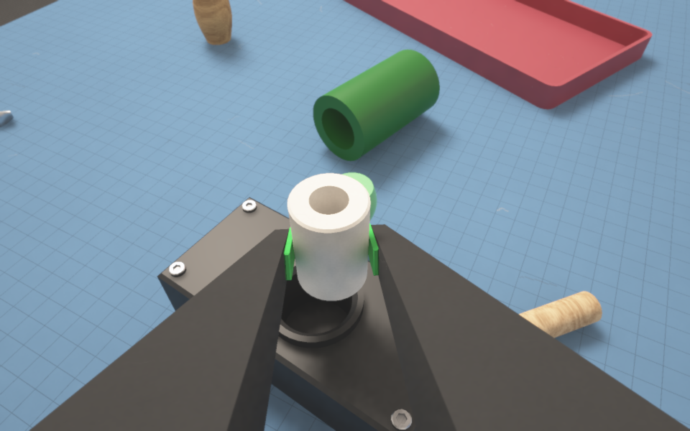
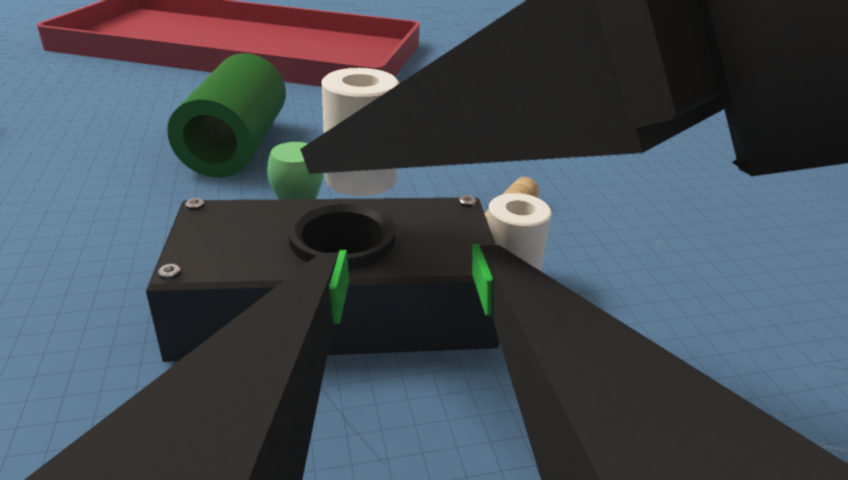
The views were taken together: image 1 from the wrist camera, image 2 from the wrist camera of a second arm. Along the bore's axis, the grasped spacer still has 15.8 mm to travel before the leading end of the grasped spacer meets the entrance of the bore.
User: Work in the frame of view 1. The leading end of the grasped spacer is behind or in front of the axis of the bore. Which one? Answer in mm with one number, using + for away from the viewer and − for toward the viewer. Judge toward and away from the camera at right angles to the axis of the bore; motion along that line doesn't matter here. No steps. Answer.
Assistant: -1.7

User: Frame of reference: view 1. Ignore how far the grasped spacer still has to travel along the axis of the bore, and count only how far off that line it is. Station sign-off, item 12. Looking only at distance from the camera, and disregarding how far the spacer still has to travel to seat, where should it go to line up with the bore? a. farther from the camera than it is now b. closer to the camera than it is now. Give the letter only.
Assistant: a

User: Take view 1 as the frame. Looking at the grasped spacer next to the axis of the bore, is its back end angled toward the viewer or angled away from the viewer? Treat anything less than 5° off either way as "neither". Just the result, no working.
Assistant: neither
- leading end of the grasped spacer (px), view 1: [332, 270]
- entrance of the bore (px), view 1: [314, 296]
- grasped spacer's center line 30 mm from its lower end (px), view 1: [328, 201]
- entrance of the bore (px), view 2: [342, 227]
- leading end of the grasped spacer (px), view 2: [361, 178]
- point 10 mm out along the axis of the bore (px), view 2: [341, 199]
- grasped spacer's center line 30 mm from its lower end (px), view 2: [360, 82]
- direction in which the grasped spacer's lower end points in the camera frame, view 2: [-0.05, 0.84, 0.54]
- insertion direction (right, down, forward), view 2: [-0.05, 0.84, 0.54]
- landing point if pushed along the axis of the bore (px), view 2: [361, 222]
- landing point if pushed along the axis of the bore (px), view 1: [333, 299]
